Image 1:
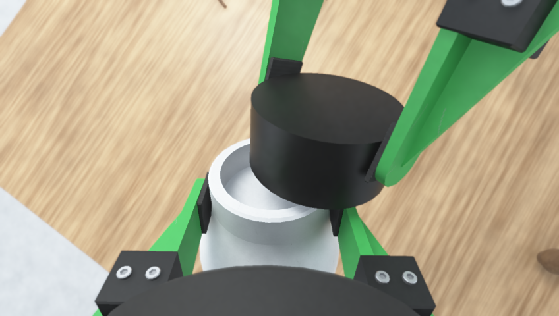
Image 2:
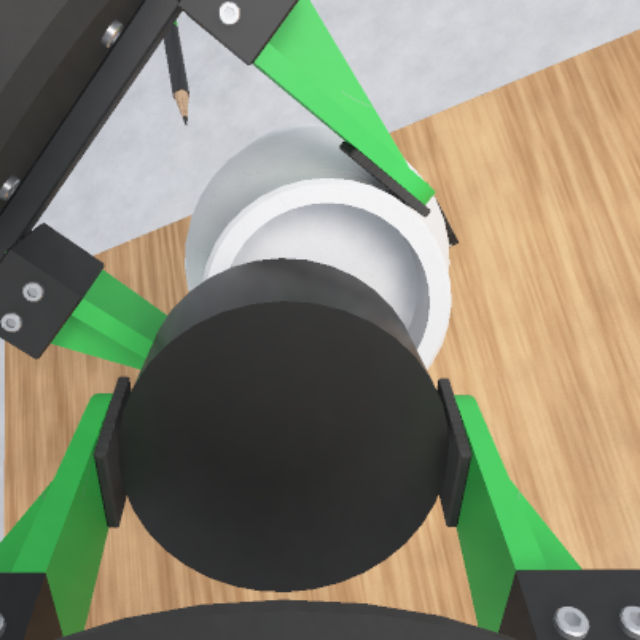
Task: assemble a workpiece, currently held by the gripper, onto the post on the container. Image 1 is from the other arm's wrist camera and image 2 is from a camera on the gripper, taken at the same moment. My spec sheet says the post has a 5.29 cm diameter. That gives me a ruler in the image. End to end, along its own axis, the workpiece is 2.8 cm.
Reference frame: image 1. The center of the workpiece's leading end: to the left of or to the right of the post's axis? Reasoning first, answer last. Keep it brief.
Leading end at (317, 160), post at (271, 170)
Gap along the axis ≈ 3.3 mm
Pushed straight on, it lands at (316, 166)
Its miss has a component of 43.8 px right
Scale that way ≈ 2.34 px/mm
Offset = 43.8 / 2.34 = 18.7 mm
=> right
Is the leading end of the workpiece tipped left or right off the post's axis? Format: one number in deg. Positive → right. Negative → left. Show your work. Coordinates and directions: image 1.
Leading end at (317, 160)
20 mm back along its center line: (325, 119)
If it were straight, that would be at (323, 120)
The difference has a component of 1.9 px right
At about 2.61 px/mm, that's 1.9 / 2.61 = 0.7 mm
Its rear end leans asin(0.7 / 20) = 2° that way, so its leading end points left
=> -2
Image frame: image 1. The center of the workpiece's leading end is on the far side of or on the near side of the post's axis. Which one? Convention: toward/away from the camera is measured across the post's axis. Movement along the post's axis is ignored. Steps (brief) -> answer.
Image 1: leading end at (317, 160), post at (271, 170)
Image 2: leading end at (283, 390), post at (326, 307)
Let g be the gap along the axis, d the offset away from image 1's camera, and s the offset to the right in image 1
s ≈ 18.7 mm
In image 1 it looks 4.7 mm out along the axis: 0.75 g + 0.66 d - 0.07 s = 4.7
In image 2 it looks 15.3 mm out along the axis: 0.26 g + 0.8 d + 0.54 s = 15.3
Solving: g = 3.2 mm, d = 5.5 mm
=> far side
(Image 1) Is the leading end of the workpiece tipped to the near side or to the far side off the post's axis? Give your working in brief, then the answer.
Leading end at (317, 160)
20 mm back along its center line: (325, 119)
If it were straight, that would be at (323, 120)
The difference has a component of 1.6 px to the far side
At about 1.37 px/mm, that's 1.6 / 1.37 = 1.2 mm
Its rear end leans asin(1.2 / 20) = 3° that way, so its leading end points to the near side
=> near side
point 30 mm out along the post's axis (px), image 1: (273, 108)
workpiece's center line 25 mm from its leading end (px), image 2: (285, 450)
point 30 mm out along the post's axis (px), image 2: (336, 352)
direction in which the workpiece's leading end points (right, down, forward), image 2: [-0.05, -0.35, 0.94]
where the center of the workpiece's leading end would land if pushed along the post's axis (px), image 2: (283, 385)
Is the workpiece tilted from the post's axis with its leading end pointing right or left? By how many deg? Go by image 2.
left, 1 degree
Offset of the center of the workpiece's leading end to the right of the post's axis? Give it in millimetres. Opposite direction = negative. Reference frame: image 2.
-10.4
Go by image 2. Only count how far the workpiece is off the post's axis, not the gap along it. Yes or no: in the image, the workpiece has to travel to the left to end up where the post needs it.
No
